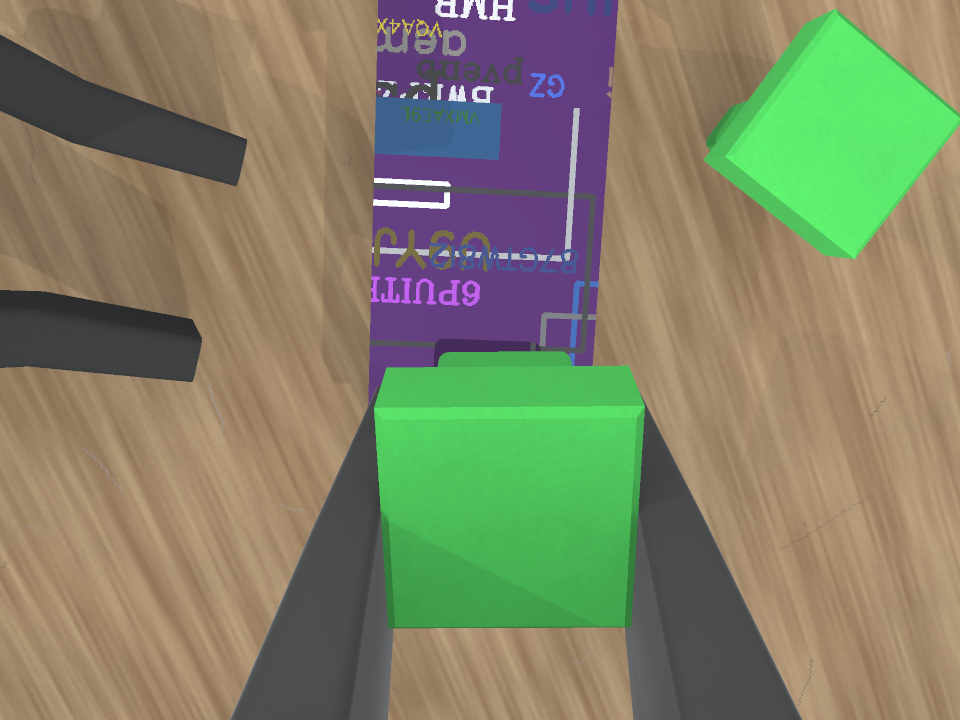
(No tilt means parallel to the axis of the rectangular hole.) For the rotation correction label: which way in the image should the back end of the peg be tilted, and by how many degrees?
Right, 4°

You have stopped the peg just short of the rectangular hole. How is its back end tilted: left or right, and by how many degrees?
Left, 4°

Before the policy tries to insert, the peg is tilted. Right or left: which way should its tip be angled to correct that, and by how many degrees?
Left, 4 degrees

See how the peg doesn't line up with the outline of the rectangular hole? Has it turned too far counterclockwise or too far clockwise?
counterclockwise

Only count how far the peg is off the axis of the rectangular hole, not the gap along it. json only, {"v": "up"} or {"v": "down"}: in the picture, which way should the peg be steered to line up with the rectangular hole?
{"v": "down"}

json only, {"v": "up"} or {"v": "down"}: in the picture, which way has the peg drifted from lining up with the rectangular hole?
{"v": "up"}

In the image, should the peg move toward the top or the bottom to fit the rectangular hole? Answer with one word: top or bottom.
bottom

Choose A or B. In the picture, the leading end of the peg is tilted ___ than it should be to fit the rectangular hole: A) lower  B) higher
B

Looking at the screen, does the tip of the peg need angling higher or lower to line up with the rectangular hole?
Lower

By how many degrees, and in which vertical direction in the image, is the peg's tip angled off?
11° up

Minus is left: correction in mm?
-1 mm
